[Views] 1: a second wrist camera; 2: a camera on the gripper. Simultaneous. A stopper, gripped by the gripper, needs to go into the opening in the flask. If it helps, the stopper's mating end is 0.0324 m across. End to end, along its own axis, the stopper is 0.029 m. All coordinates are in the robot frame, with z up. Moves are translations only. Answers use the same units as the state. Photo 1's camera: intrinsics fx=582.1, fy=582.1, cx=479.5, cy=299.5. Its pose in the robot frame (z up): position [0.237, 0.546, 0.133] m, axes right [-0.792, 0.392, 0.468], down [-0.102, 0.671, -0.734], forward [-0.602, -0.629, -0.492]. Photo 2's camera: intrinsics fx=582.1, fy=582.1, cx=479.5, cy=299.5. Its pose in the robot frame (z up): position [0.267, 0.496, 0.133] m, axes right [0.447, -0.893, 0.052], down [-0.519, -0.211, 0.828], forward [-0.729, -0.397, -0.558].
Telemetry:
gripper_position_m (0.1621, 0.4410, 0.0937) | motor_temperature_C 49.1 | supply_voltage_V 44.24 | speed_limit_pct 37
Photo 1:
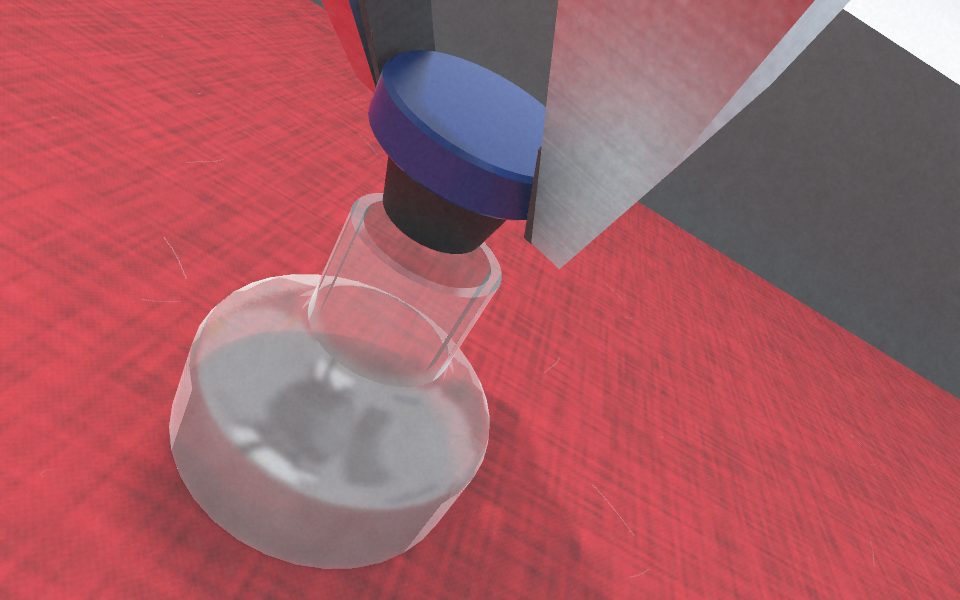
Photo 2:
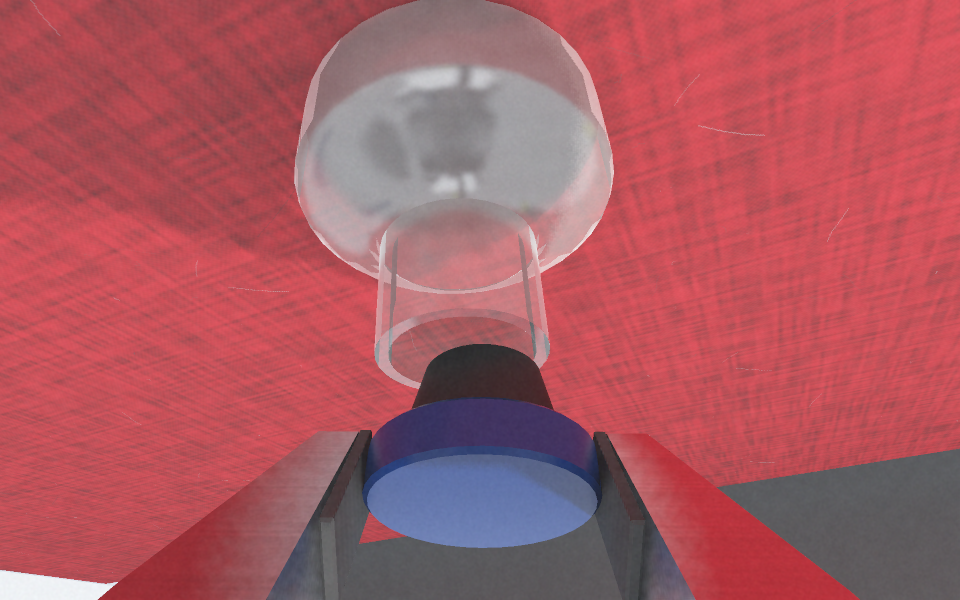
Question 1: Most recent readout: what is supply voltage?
44.24 V

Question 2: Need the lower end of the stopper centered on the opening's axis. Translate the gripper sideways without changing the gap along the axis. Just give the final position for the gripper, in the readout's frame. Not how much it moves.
(0.1636, 0.4465, 0.0937)
